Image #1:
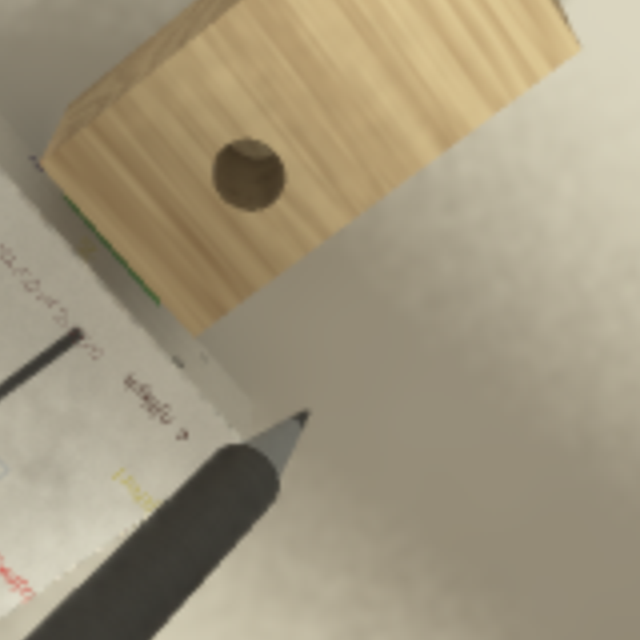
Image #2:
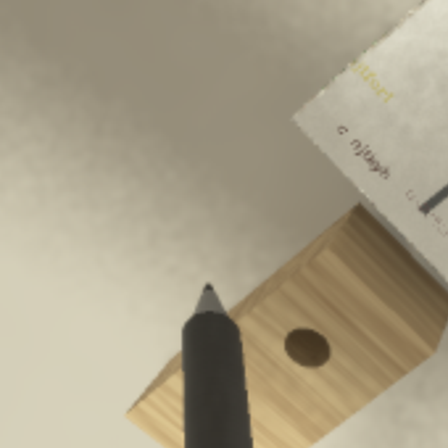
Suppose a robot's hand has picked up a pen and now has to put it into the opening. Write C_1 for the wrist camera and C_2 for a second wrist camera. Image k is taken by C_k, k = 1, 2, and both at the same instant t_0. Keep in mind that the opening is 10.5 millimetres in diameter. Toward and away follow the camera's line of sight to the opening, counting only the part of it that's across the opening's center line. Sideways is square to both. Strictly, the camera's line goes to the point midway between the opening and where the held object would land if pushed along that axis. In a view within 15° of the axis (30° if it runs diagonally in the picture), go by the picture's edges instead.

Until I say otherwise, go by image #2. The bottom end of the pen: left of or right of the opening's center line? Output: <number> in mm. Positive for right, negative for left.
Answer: -23.1
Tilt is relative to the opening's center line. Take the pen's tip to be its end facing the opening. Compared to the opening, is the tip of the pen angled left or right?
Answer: Left.
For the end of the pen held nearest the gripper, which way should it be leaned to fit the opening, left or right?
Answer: left
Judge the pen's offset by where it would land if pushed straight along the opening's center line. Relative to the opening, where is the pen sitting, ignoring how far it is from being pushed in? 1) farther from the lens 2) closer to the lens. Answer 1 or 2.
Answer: 2
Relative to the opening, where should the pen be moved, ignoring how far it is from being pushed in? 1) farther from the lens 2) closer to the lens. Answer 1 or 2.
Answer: 1
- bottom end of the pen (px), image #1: [306, 412]
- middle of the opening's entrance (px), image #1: [248, 175]
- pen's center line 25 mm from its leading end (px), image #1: [236, 486]
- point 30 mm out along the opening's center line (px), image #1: [237, 250]
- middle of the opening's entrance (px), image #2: [307, 348]
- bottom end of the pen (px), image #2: [208, 284]
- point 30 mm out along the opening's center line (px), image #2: [268, 412]
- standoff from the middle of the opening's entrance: 23.3 mm
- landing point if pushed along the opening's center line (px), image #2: [245, 241]
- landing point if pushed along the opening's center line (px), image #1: [309, 346]
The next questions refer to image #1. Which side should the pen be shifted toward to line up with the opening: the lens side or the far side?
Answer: the lens side
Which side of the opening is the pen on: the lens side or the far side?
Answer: the far side
